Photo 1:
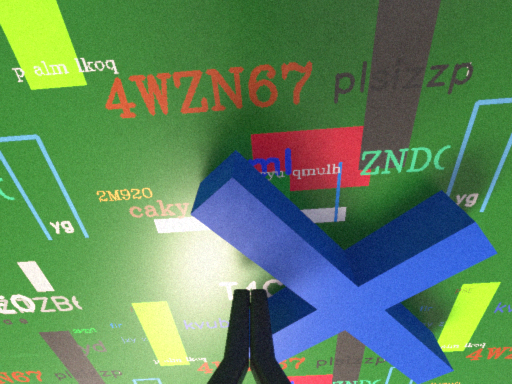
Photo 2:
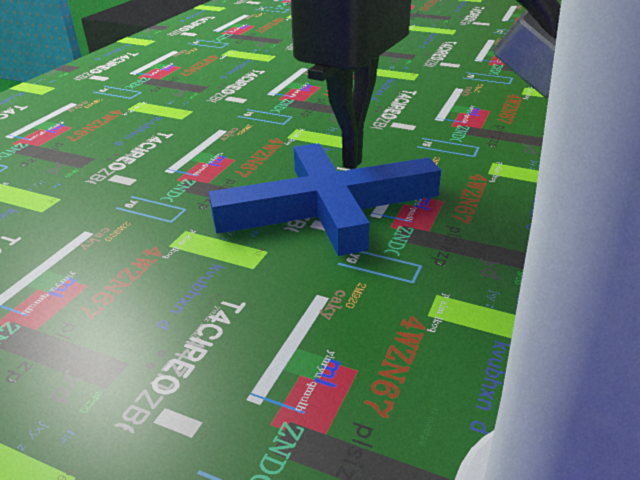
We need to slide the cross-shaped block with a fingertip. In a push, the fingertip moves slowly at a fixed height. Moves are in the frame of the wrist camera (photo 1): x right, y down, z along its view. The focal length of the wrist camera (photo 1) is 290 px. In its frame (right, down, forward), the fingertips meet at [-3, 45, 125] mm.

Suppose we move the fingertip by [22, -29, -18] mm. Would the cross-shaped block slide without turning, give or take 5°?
No

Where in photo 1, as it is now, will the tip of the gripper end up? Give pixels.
[309, 234]
